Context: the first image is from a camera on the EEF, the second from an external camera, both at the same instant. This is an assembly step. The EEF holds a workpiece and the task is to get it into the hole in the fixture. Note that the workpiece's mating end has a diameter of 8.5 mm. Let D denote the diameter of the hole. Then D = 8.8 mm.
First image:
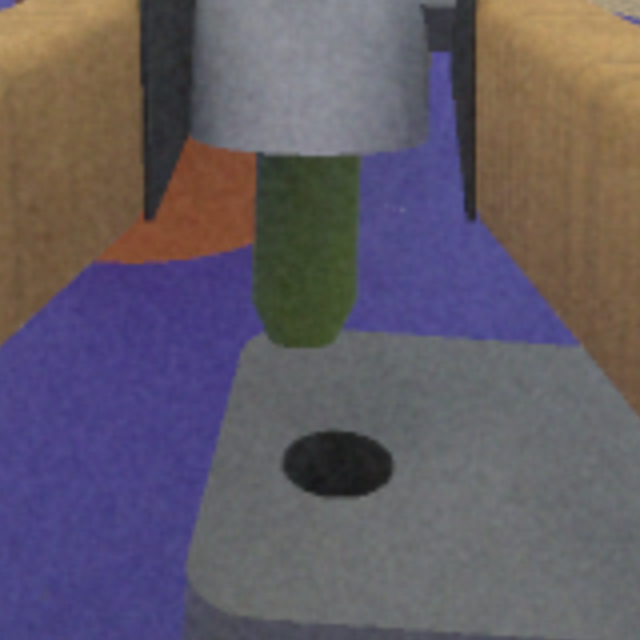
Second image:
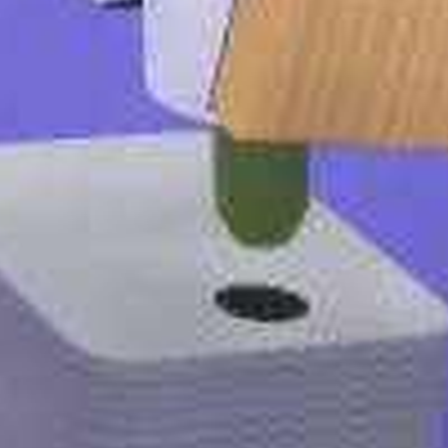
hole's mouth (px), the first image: (337, 463)
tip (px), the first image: (302, 337)
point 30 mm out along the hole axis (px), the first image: (364, 80)
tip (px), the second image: (263, 234)
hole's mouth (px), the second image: (261, 303)
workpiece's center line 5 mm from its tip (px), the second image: (262, 184)
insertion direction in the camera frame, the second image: [-0.10, 0.88, 0.46]
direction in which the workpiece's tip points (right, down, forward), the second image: [0.05, 0.83, 0.56]
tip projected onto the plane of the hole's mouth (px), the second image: (252, 320)
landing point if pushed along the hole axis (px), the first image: (295, 440)
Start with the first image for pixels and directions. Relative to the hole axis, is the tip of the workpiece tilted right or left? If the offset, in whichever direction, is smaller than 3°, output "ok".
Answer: ok
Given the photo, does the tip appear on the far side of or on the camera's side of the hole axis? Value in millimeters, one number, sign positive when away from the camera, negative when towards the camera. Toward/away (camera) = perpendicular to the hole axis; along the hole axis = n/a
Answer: +2.8
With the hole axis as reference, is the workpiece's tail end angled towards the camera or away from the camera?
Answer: away
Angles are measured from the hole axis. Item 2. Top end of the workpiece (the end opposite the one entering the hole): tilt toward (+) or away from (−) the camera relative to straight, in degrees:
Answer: -10°
